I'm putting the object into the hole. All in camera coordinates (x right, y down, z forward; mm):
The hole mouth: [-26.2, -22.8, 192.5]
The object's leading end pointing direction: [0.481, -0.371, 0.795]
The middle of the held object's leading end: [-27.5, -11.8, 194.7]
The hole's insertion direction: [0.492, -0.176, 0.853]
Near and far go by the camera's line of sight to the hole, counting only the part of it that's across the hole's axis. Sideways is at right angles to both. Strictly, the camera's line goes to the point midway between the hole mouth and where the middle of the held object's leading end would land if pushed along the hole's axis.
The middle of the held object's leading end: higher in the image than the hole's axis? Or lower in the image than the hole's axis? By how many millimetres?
Lower, 11 mm
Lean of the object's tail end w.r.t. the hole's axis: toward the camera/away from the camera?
Away
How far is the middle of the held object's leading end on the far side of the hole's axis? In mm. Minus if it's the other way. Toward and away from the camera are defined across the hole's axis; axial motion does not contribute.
+3
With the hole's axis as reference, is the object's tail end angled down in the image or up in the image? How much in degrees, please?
Down, 11°
